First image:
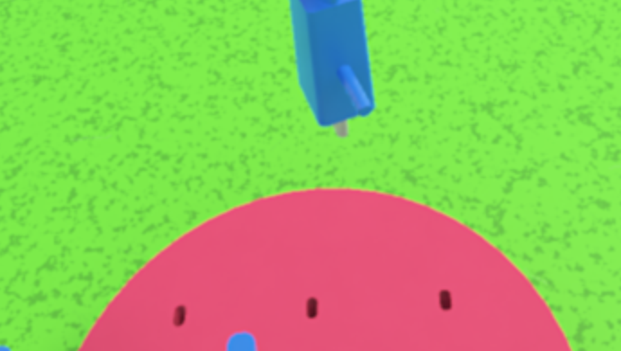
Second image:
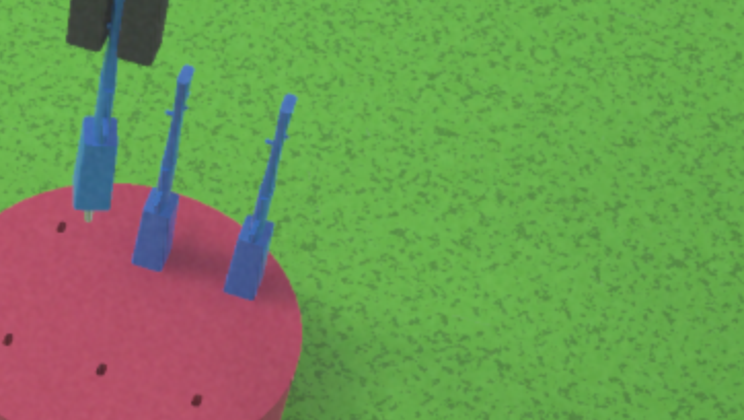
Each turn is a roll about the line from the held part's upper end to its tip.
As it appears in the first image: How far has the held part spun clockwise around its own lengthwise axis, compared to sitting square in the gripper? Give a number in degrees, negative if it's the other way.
-20
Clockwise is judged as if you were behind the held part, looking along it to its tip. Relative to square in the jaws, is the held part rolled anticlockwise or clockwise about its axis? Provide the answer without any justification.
Anticlockwise
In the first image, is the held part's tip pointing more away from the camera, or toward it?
Away
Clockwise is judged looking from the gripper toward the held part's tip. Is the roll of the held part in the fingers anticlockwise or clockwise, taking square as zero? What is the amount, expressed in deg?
20° anticlockwise
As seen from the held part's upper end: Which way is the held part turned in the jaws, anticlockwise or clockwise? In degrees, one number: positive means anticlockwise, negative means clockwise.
20
